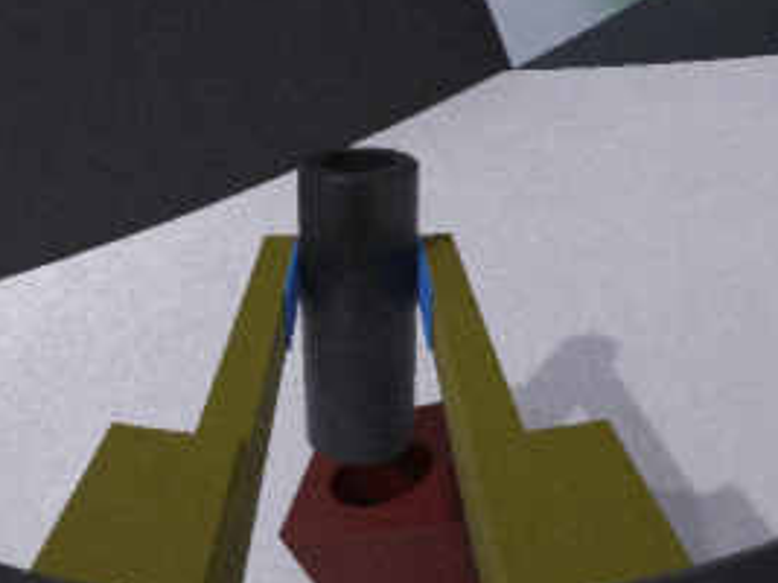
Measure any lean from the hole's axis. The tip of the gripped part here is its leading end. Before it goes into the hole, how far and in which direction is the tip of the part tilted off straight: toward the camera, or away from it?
7° away from the camera
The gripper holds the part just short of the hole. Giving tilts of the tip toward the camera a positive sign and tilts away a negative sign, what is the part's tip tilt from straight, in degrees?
-7°
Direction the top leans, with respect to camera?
Toward the camera.
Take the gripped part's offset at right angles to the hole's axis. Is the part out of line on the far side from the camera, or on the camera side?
On the camera side, 6.0 mm.
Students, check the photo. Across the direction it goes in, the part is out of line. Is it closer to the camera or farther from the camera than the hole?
Closer
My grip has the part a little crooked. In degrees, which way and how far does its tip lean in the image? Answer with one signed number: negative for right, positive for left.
20°
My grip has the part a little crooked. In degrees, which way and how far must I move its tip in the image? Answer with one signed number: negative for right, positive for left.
-20°
